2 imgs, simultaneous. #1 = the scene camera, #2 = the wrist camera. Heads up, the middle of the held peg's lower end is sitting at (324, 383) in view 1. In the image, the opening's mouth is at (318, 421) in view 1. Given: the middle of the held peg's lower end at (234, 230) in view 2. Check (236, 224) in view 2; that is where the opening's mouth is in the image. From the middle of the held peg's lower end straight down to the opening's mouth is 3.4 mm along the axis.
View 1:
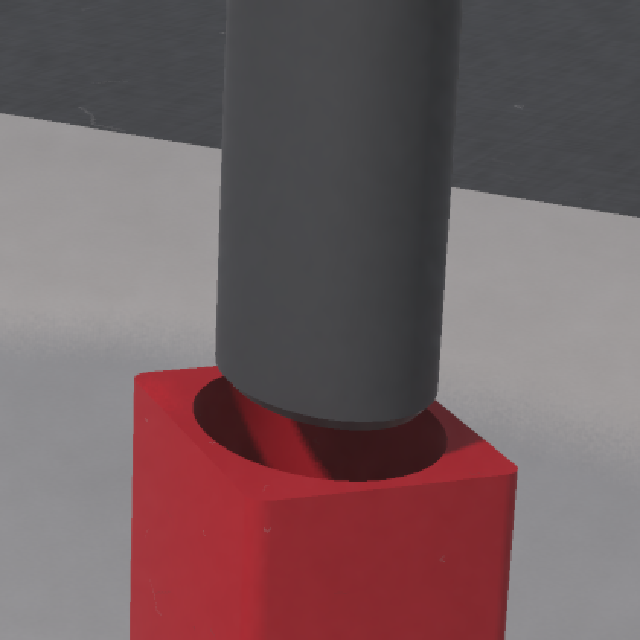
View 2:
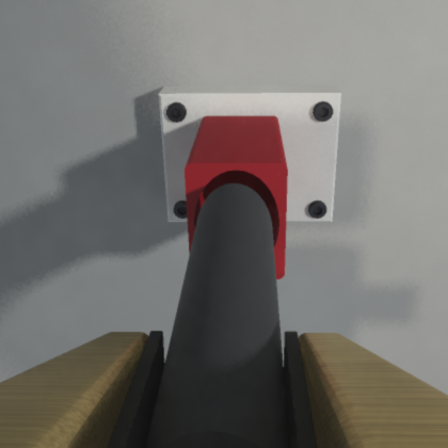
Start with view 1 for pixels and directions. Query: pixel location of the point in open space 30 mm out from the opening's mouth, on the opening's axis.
(334, 80)
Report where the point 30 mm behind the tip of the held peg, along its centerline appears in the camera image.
(341, 39)
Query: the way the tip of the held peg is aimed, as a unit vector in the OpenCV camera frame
[-0.03, 0.93, 0.36]
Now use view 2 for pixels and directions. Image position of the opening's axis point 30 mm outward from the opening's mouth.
(232, 297)
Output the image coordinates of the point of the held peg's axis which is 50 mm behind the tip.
(223, 392)
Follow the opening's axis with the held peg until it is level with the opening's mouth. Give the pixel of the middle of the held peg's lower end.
(235, 224)
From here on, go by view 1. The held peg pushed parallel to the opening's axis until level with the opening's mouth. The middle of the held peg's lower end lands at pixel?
(322, 420)
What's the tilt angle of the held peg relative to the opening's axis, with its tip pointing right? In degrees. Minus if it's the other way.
0
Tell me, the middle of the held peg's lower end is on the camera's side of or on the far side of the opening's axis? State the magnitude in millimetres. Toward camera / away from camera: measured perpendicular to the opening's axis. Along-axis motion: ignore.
Far side, 0.1 mm
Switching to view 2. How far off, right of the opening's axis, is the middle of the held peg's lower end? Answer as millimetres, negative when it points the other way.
-0.4
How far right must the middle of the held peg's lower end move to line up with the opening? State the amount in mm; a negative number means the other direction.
+0.4
